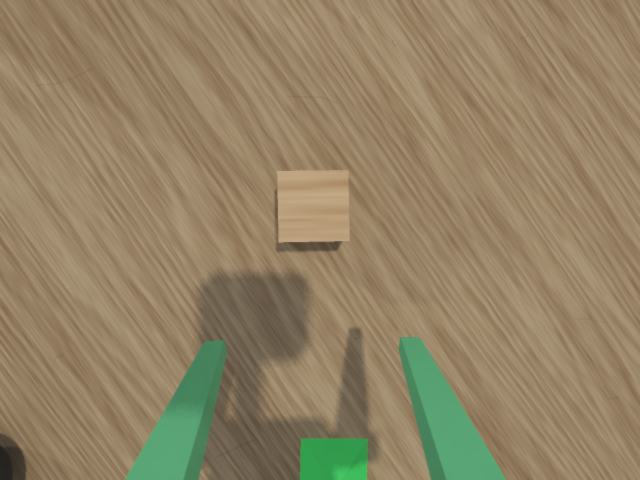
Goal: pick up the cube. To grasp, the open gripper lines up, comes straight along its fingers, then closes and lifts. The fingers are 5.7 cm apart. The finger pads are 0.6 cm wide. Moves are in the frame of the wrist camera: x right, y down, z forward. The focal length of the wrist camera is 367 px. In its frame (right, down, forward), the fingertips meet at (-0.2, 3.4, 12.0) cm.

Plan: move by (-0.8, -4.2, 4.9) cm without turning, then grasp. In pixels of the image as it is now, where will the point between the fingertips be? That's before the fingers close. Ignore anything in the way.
(296, 223)

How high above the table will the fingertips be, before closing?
2.8 cm

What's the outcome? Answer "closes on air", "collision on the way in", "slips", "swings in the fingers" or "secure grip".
secure grip
